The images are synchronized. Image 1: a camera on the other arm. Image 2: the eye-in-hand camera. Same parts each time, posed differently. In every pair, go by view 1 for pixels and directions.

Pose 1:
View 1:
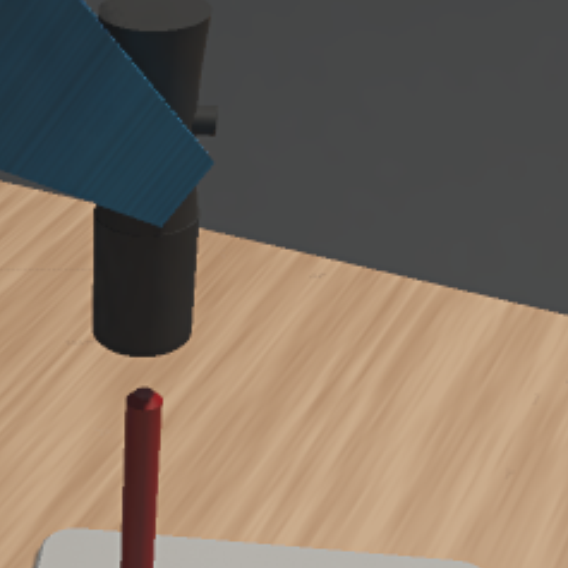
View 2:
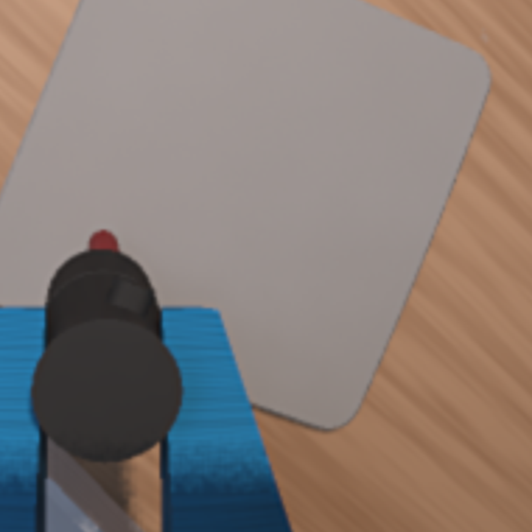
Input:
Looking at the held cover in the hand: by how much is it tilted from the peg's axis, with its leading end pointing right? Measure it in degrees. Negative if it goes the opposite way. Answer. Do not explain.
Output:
0
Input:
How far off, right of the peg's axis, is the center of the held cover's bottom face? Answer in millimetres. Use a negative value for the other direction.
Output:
-0.8

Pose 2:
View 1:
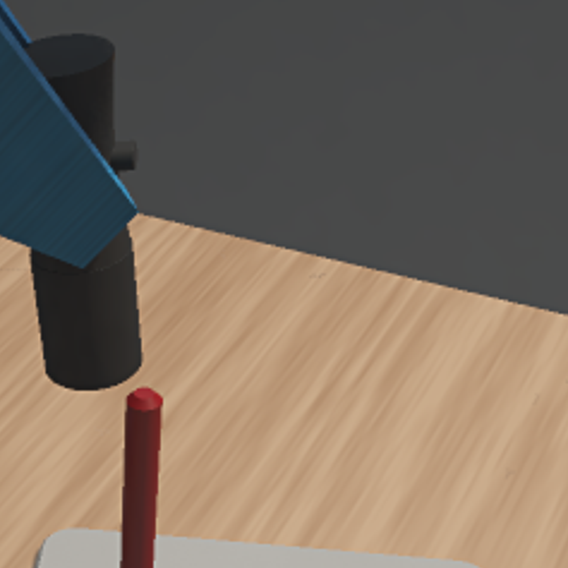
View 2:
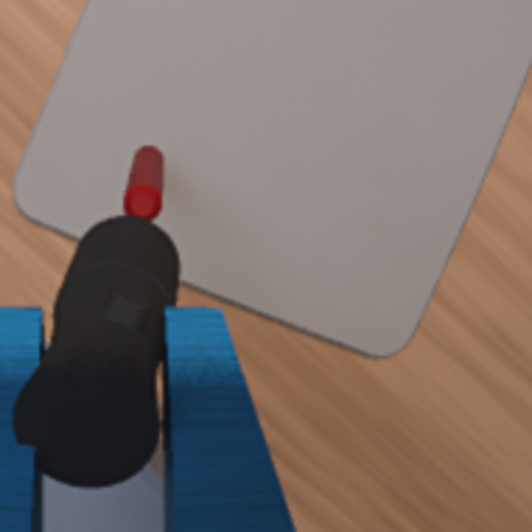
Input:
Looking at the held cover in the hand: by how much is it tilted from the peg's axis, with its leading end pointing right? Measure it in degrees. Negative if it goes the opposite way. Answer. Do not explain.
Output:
6
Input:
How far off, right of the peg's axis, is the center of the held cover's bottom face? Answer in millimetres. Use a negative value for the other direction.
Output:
-8.1

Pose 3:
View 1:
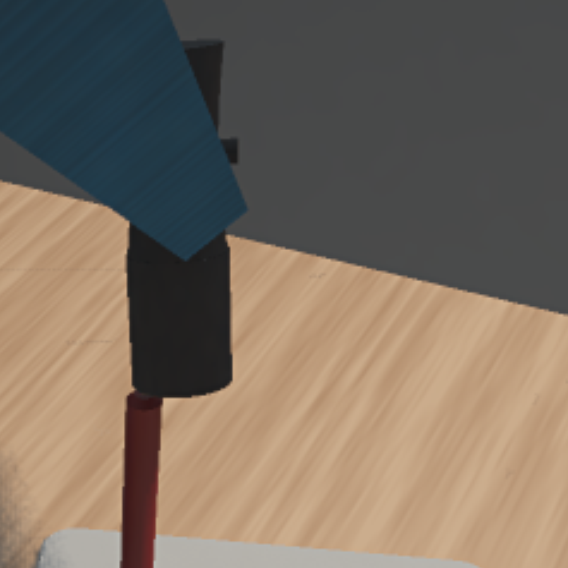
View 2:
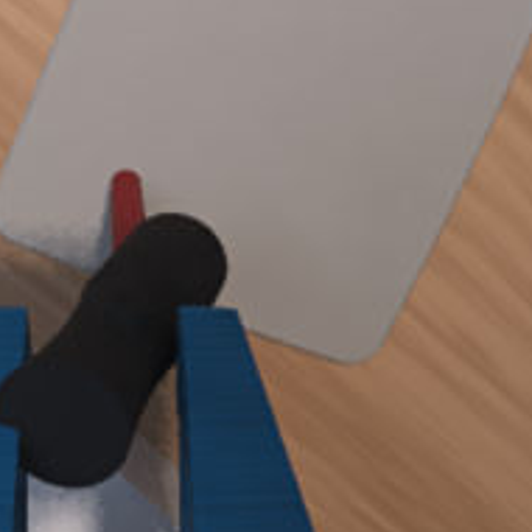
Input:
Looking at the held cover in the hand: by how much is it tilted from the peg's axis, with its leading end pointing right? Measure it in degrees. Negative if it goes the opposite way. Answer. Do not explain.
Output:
5
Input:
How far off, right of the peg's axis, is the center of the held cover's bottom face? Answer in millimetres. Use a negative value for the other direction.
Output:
5.7

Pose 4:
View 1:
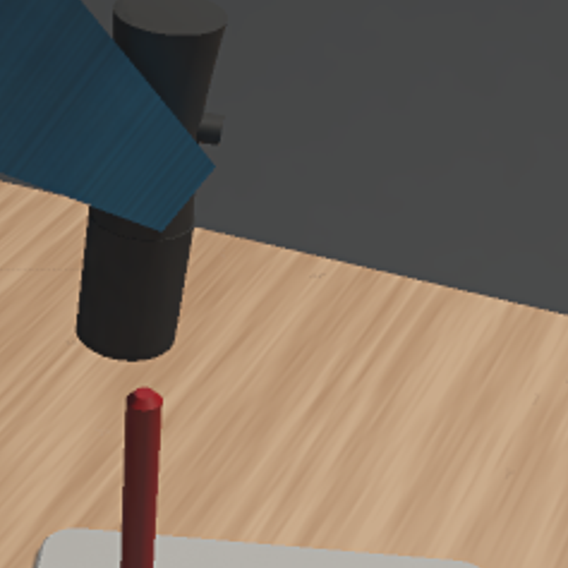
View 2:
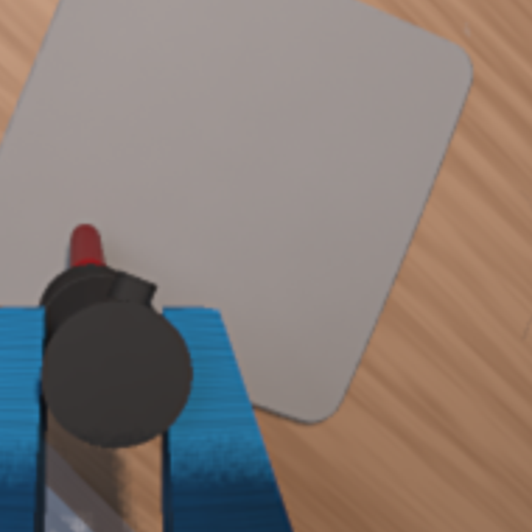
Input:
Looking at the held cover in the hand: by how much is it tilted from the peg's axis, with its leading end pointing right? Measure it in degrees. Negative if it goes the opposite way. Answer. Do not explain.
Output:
-5
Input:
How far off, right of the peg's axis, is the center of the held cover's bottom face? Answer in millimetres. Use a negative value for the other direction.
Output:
-3.3

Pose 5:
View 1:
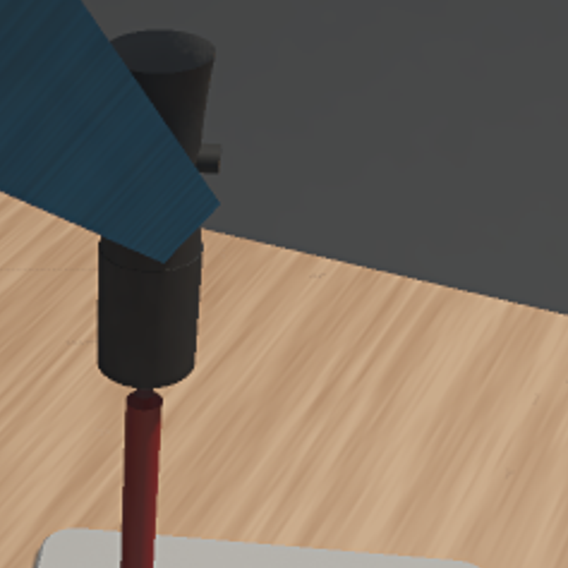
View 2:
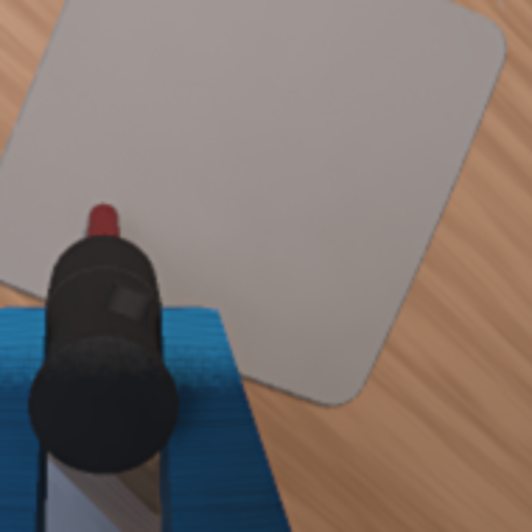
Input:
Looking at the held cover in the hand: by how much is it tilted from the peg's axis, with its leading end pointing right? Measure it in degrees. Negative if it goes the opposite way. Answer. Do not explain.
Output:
0
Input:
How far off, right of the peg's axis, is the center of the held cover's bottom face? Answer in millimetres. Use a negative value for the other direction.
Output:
0.0

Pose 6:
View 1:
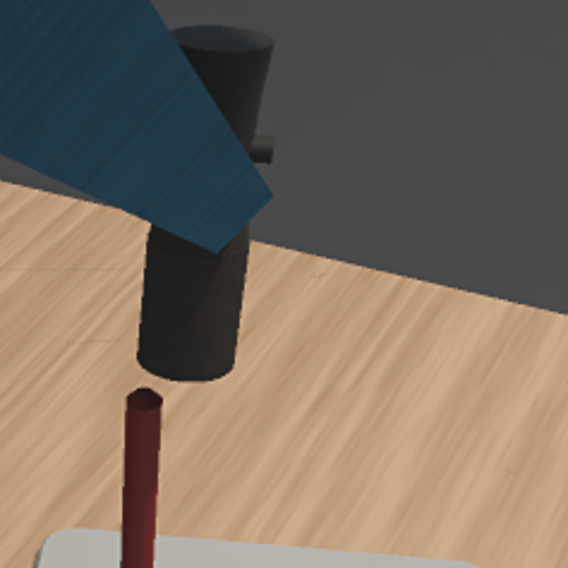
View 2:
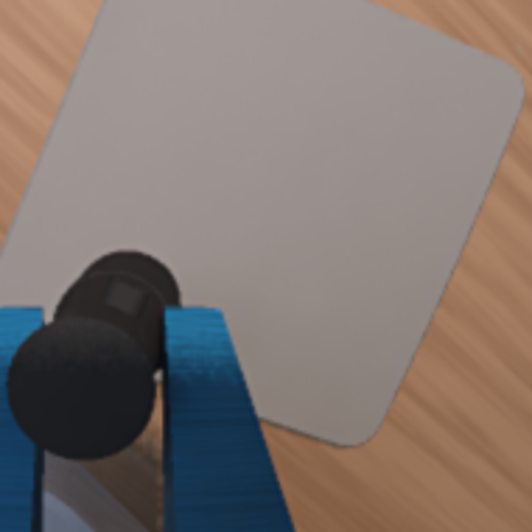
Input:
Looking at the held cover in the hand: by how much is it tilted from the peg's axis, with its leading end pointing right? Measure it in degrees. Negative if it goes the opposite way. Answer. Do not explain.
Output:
-2
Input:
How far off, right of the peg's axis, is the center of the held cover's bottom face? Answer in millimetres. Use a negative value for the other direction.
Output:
6.1
